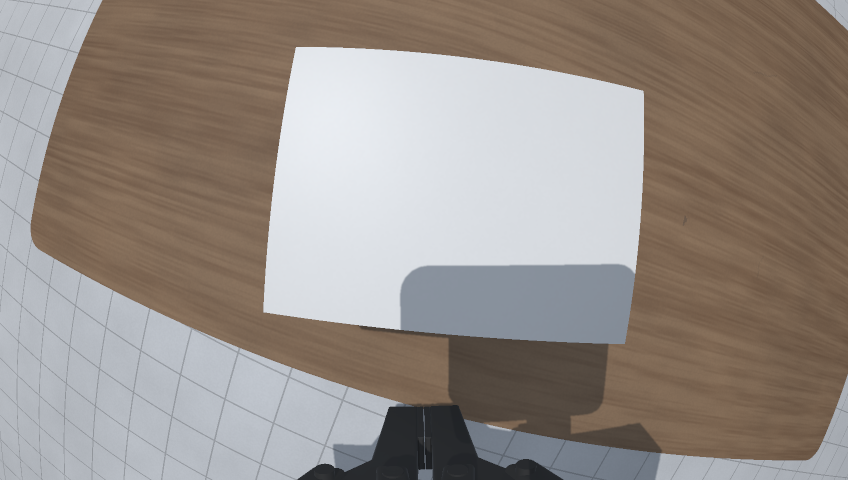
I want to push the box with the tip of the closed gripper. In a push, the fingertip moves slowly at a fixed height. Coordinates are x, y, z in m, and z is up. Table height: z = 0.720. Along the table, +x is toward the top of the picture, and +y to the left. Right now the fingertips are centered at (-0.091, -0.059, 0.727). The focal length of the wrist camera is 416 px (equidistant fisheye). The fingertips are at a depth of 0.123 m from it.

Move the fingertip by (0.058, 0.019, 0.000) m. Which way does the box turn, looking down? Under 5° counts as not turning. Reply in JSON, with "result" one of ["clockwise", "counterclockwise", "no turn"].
{"result": "clockwise"}

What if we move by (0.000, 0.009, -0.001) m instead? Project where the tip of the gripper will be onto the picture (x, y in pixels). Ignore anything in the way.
(394, 419)
